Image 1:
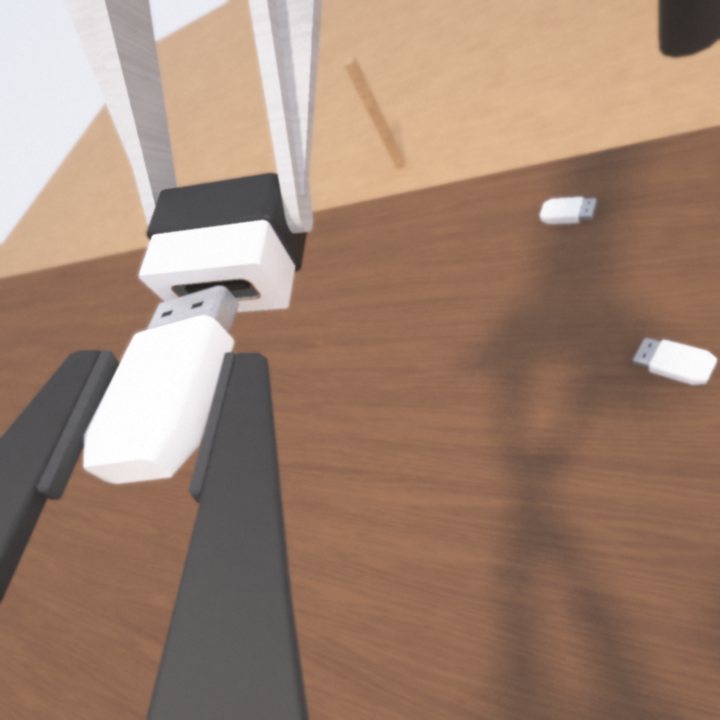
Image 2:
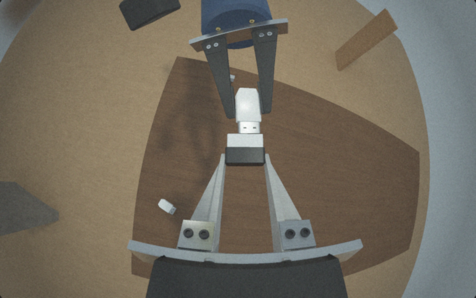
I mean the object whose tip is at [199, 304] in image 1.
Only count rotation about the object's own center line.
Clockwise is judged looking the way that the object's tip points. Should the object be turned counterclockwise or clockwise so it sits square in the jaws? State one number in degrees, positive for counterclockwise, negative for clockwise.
-24
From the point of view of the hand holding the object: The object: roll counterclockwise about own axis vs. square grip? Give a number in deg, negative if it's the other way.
24
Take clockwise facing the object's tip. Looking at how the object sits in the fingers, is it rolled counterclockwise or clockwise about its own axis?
Clockwise
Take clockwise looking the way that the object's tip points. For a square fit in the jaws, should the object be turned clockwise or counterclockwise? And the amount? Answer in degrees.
24 degrees clockwise
